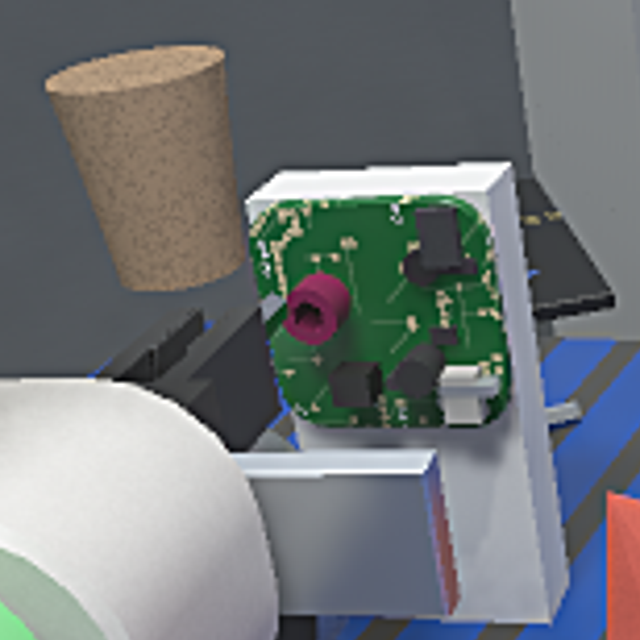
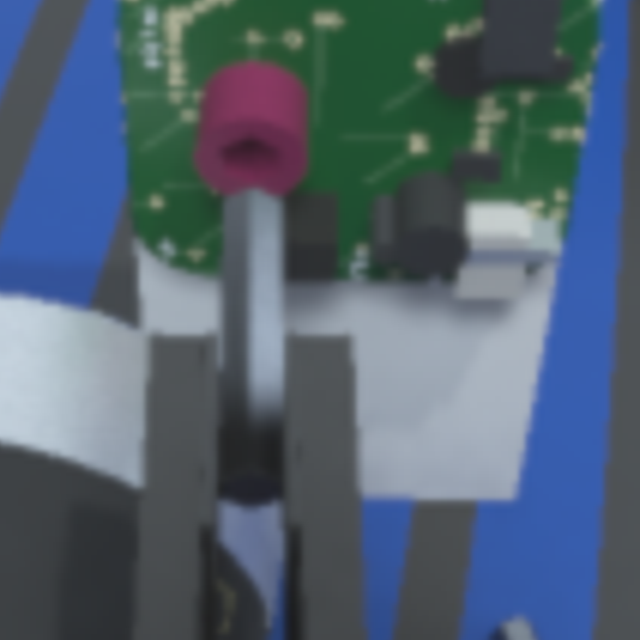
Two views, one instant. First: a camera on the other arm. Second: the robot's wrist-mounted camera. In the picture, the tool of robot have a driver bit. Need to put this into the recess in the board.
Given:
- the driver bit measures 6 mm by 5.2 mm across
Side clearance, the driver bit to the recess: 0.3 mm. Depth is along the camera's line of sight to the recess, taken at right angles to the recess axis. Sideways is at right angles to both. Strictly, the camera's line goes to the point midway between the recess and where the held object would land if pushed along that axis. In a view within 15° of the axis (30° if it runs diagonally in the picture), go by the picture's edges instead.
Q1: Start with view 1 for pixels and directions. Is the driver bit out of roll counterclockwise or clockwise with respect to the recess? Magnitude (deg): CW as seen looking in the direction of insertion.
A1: Can't tell exactly from this view: somewhere between 10° clockwise and 18° counterclockwise. I'd look again from closer, or from another side.
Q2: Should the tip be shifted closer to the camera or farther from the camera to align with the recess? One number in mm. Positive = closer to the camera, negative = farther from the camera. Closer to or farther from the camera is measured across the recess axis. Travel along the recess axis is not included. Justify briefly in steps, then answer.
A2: View 1: tip at [275, 308], recess at [308, 317]
View 2: tip at [251, 208], recess at [250, 160]
Let g be the gap along the axis, d the offset away from view 1's camera, and s the offset downward in view 1
s ≈ -5.2 mm
In view 1 it looks 2.9 mm out along the axis: 0.54 g + 0.84 d + 0.01 s = 2.9
In view 2 it looks 0.4 mm across the axis (right is positive): -0.75 d + 0.66 s = 0.4
Solving: g = 13.4 mm, d = -5.1 mm
Answer: -5.1
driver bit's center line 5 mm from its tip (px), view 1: [265, 318]
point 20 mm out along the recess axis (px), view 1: [265, 361]
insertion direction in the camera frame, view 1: [0.26, -0.48, 0.84]
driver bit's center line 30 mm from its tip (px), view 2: [251, 480]
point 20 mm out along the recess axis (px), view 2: [240, 317]
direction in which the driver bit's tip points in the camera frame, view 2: [0.00, -0.68, 0.74]
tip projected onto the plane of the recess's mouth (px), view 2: [258, 106]
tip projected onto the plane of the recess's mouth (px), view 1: [304, 280]
